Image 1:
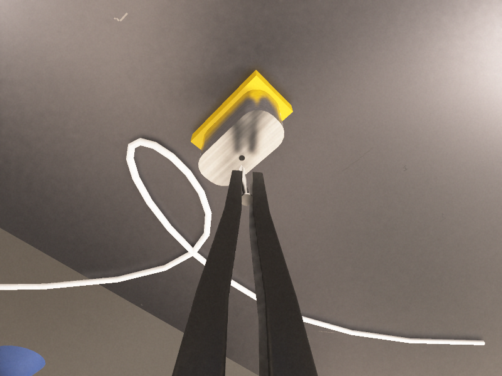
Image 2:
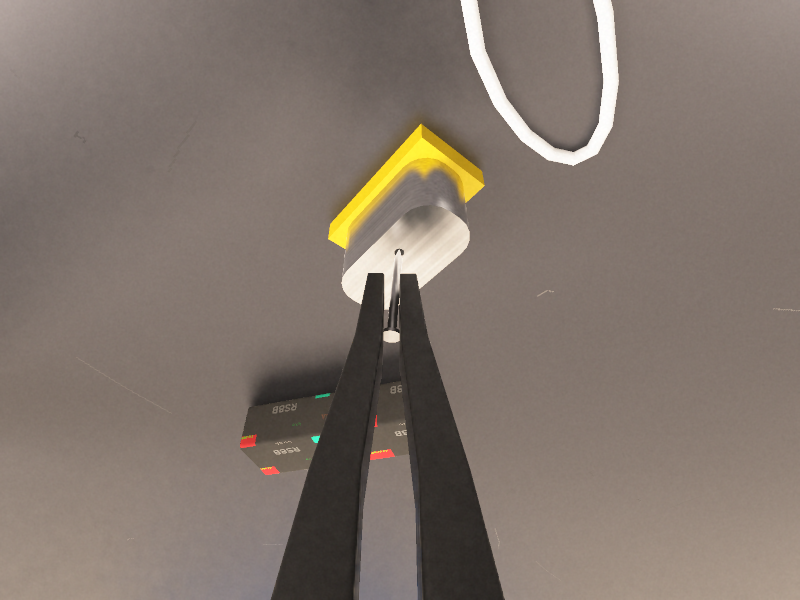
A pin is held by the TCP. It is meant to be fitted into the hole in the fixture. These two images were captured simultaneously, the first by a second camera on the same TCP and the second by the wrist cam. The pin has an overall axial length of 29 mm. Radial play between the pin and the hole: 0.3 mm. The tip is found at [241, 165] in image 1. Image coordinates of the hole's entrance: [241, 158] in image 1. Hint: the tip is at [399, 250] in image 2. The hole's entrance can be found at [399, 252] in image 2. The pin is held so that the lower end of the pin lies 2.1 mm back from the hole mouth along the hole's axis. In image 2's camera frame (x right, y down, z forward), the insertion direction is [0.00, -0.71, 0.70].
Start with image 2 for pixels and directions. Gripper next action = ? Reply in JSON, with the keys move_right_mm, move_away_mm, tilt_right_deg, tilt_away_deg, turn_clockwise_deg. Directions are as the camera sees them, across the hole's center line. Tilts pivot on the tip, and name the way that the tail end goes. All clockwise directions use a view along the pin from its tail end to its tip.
{"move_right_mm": 0.0, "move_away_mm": 2.7, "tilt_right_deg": 4, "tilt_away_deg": -6, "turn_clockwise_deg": 0}
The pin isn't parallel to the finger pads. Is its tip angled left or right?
Right
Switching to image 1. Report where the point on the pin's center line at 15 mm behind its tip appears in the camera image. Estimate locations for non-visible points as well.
[243, 181]
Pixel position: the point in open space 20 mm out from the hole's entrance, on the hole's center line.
[241, 183]
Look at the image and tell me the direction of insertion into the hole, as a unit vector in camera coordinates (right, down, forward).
[-0.02, -0.60, 0.80]
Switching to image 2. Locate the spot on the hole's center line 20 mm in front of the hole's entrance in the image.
[399, 302]
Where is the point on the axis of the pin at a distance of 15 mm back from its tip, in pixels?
[395, 291]
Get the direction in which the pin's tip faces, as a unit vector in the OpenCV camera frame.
[0.07, -0.79, 0.62]
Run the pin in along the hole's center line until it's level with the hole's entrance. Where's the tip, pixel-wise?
[399, 245]
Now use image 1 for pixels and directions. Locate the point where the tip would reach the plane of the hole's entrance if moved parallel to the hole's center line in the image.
[241, 163]
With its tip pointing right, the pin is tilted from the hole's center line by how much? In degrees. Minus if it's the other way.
-4
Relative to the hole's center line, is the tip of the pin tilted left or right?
Left
